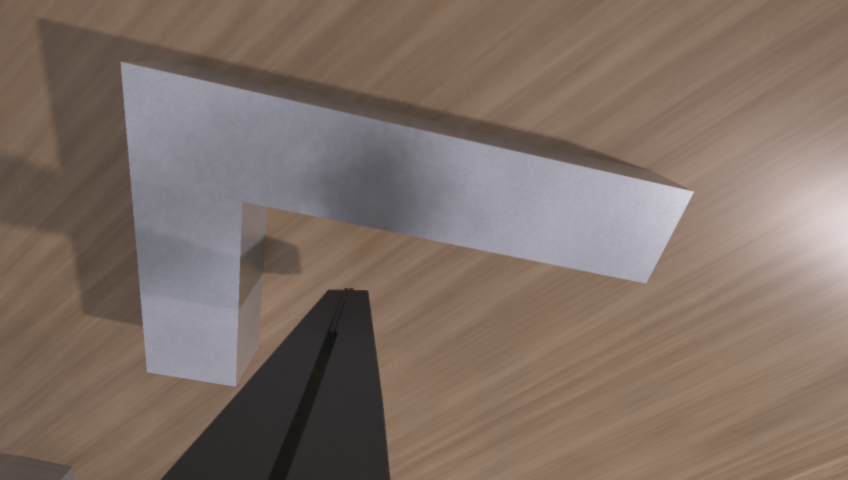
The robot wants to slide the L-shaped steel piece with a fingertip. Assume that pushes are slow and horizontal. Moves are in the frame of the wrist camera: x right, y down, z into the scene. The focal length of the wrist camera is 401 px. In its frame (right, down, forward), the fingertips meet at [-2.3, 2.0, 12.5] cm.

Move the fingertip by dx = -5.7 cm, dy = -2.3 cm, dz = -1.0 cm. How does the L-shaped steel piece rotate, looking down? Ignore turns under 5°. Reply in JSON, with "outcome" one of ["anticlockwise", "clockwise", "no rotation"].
{"outcome": "clockwise"}

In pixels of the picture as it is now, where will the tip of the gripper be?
[143, 228]

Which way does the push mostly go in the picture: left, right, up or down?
left

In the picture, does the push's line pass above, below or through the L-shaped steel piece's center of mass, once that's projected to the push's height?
Below it
